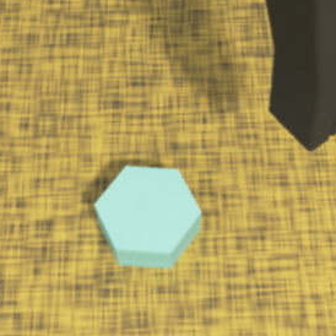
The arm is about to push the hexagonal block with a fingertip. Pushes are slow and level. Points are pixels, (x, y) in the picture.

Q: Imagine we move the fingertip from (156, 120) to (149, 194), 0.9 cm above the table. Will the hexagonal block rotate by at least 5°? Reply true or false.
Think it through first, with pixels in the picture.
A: In the picture, it goes mostly down.
The center of mass is at (148, 217).
The push's line passes through the center of mass.
Pushing down, through the center of mass, slides it with almost no turn.
Answer: false
